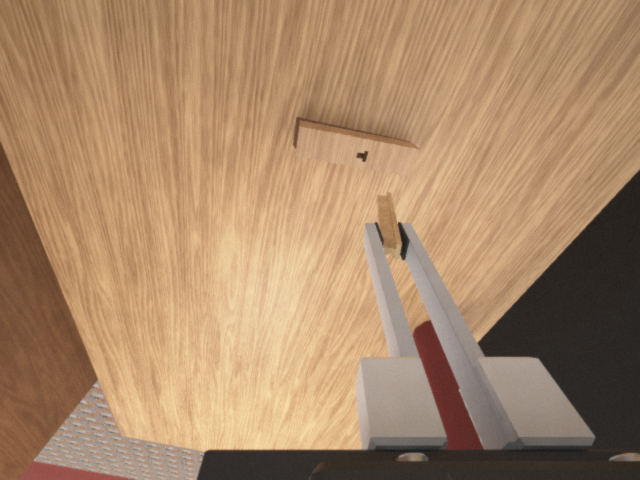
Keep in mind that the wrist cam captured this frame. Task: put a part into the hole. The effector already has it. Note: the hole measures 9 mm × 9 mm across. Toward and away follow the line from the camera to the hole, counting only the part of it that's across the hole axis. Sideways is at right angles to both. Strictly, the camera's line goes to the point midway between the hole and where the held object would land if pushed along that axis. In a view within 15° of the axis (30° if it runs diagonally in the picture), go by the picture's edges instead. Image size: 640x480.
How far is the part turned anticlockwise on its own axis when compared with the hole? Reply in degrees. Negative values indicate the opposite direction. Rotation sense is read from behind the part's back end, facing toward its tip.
11
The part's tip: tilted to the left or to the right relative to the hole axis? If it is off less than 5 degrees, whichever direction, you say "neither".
right
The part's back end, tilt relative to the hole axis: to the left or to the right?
left
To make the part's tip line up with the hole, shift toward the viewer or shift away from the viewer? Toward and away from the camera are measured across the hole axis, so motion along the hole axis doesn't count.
toward
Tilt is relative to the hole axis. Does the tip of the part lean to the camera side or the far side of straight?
It leans to the far side, by 7°.
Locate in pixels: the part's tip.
(383, 198)
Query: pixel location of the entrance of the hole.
(361, 155)
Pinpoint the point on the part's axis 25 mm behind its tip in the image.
(386, 216)
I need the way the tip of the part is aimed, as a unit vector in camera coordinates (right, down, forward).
[0.15, -0.53, 0.84]
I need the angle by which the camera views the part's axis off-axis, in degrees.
23
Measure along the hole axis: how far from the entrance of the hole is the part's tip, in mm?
Hard to tell at this size: about 57 to 81 mm. A closer look would help.
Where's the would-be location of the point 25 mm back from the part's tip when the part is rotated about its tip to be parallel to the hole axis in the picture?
(394, 218)
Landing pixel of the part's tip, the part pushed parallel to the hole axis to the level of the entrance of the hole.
(362, 159)
